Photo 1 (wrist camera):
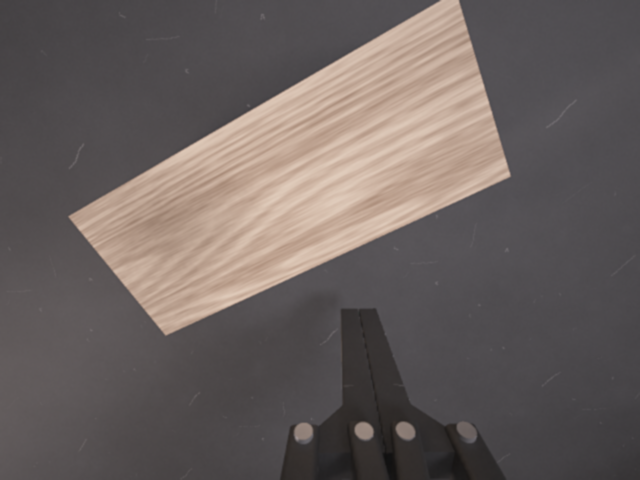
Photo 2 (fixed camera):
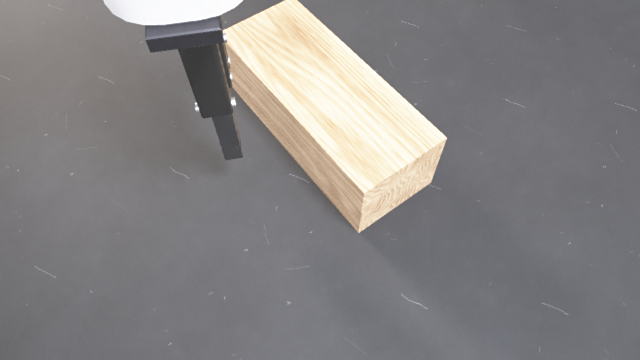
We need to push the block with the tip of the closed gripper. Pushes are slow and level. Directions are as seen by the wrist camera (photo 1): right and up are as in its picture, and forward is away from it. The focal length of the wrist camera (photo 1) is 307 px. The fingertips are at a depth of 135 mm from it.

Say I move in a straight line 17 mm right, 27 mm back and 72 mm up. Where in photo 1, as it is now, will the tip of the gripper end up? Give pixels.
(415, 133)

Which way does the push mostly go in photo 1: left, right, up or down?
up

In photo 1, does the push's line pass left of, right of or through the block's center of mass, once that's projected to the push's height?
Right of it

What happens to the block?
It slides, and turns counterclockwise by about 20° (seen from above).
